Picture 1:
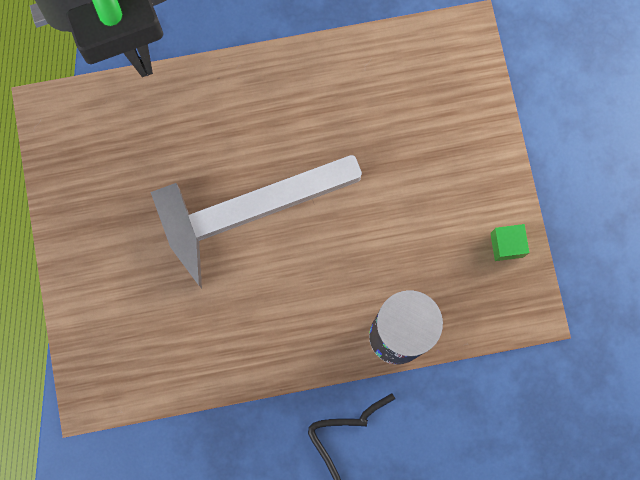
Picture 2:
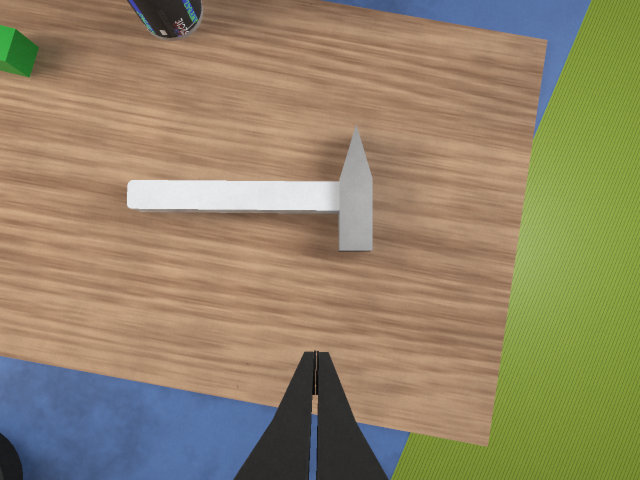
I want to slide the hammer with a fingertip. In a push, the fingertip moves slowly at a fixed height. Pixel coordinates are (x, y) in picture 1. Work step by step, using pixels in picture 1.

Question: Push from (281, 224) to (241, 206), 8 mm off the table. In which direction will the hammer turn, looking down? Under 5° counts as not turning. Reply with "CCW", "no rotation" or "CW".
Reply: Center of mass: (189, 225)
Looking along the push, its line passes 38 mm right of the center of mass.
Pushing on the right turns it counterclockwise.
Answer: CCW
